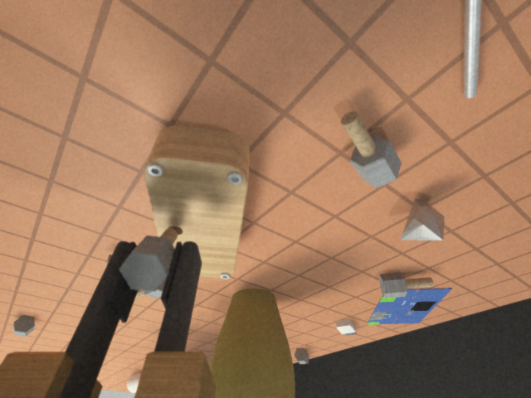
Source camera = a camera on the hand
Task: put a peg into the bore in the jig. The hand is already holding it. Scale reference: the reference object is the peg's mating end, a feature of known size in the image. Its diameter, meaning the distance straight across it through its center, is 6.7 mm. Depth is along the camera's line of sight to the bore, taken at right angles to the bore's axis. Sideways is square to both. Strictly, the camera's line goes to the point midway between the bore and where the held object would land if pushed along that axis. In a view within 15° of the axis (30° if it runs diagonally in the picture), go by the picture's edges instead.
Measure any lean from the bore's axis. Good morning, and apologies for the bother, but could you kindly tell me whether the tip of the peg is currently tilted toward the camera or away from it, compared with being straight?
Away
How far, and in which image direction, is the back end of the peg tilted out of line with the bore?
9.4° to the left
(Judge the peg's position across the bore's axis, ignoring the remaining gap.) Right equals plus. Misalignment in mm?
-1.5 mm
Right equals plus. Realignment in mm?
1.5 mm
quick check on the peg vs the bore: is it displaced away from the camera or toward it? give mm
toward the camera, 1.5 mm
